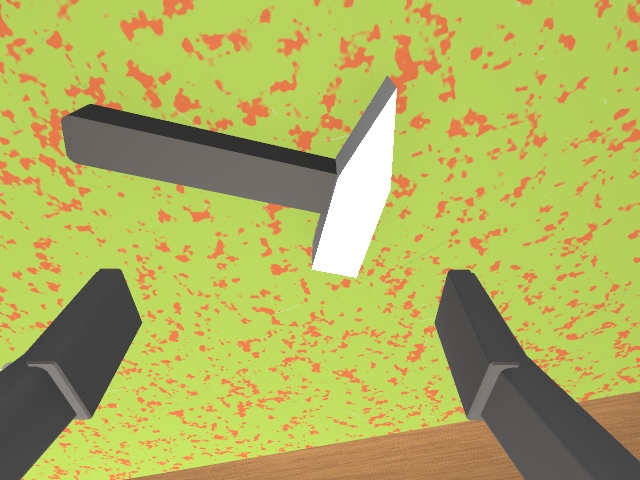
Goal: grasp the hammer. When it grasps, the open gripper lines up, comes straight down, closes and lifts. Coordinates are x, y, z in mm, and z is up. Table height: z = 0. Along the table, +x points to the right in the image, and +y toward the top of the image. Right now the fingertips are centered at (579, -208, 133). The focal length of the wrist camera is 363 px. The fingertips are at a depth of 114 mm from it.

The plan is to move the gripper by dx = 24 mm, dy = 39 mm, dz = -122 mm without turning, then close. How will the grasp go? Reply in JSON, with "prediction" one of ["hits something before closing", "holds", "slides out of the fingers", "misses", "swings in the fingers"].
{"prediction": "swings in the fingers"}
